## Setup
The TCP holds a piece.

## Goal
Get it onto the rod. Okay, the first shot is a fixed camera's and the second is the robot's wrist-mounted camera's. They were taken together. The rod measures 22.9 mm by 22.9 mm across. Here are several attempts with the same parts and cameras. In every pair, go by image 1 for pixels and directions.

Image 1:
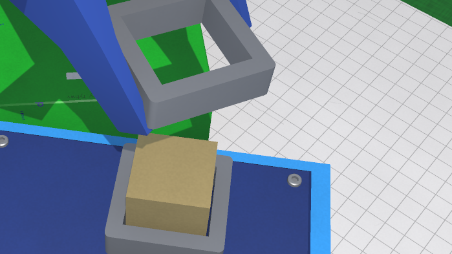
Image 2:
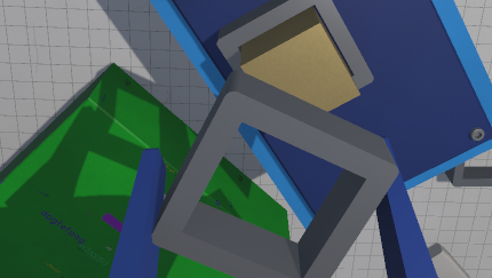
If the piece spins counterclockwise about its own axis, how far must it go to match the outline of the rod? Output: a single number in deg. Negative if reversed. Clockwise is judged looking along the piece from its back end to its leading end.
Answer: -33
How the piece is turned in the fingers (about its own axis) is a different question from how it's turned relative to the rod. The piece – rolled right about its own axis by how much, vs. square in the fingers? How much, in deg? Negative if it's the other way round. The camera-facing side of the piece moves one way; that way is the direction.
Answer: -29
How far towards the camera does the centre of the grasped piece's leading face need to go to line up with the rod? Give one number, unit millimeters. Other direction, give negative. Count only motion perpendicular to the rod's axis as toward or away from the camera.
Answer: 11
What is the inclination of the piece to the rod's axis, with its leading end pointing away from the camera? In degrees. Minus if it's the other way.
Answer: 0
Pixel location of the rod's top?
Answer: [173, 168]
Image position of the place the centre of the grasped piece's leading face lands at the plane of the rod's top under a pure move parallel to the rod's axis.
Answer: [175, 138]

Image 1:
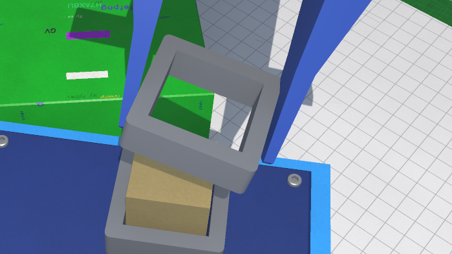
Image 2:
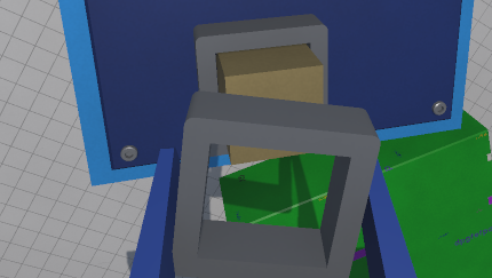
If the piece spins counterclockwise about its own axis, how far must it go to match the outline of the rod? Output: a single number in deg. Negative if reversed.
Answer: 10
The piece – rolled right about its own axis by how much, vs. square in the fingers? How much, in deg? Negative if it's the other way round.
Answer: -10
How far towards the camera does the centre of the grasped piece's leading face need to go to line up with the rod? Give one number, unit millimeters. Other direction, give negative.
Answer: 3
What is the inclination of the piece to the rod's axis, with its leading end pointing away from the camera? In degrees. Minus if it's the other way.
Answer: 0
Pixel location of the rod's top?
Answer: [173, 168]
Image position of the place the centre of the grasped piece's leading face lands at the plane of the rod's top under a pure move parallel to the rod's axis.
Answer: [193, 163]

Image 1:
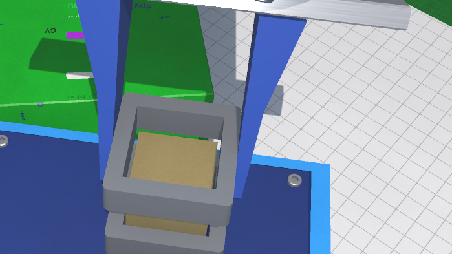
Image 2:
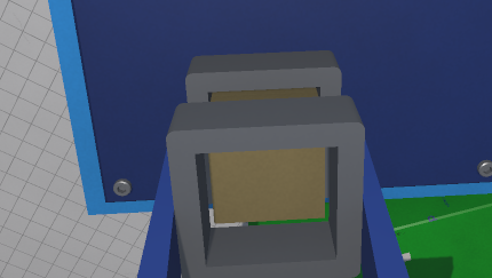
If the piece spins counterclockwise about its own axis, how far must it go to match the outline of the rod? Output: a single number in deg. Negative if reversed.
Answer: 0
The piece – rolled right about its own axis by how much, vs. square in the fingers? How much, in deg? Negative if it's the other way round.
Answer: 0
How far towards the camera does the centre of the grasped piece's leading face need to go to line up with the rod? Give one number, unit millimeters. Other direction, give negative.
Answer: 0
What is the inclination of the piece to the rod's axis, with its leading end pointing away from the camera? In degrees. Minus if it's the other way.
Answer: 0
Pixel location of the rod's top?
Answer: [173, 168]
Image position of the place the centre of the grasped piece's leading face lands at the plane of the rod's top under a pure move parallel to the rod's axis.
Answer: [173, 168]

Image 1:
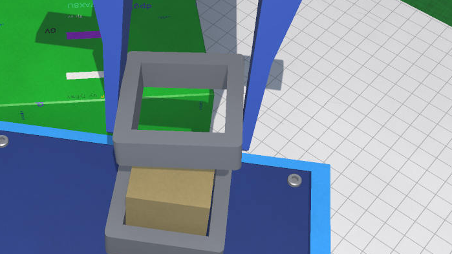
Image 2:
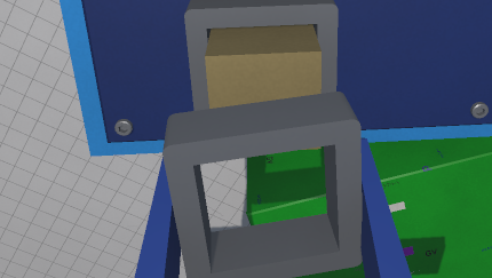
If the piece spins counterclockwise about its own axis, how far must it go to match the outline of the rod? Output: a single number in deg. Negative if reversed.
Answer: -3
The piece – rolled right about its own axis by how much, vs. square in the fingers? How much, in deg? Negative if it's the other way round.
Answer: 3
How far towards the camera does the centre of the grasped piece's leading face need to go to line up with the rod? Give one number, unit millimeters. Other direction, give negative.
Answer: 12
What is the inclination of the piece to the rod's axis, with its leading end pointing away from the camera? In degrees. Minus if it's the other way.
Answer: 0
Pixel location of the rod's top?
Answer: [173, 168]
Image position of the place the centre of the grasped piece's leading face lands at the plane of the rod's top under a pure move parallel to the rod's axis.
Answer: [181, 136]

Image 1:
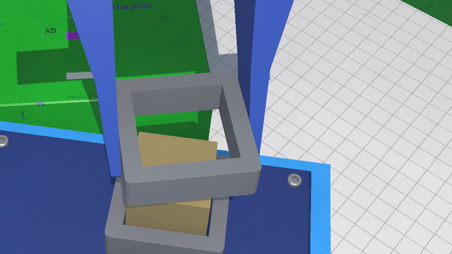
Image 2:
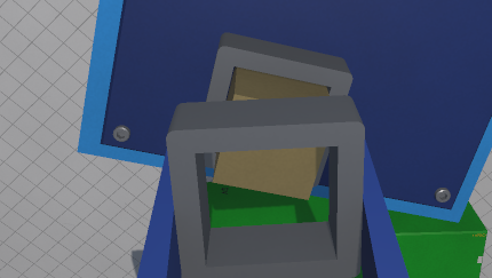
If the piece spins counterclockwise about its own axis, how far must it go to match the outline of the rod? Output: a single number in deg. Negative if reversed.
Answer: -16
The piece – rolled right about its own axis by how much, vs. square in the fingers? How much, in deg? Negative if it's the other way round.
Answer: 0
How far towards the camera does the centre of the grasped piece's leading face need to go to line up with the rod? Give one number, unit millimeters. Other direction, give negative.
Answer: -2
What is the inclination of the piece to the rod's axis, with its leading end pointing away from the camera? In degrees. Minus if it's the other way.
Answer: 0
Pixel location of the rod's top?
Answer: [173, 168]
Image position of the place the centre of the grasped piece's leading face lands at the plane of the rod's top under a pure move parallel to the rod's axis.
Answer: [179, 174]

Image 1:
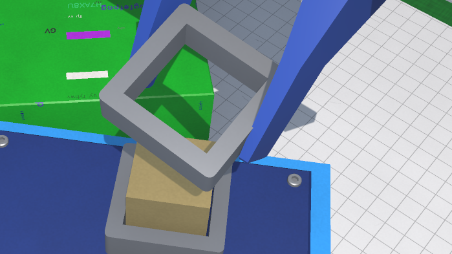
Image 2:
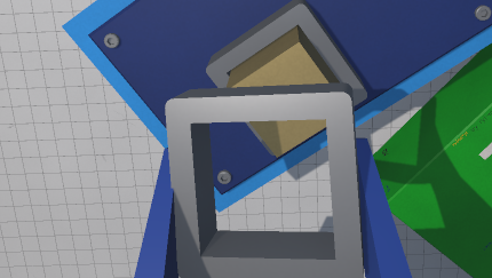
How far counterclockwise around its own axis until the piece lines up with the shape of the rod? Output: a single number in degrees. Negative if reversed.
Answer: 30
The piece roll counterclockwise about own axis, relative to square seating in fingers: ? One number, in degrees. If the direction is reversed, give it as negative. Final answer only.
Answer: 2
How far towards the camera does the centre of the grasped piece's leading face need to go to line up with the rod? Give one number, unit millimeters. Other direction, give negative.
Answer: -1
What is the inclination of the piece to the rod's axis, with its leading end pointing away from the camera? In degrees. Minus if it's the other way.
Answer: 16
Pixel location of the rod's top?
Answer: [173, 168]
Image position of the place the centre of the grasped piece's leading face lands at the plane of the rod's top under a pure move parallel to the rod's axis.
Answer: [187, 171]
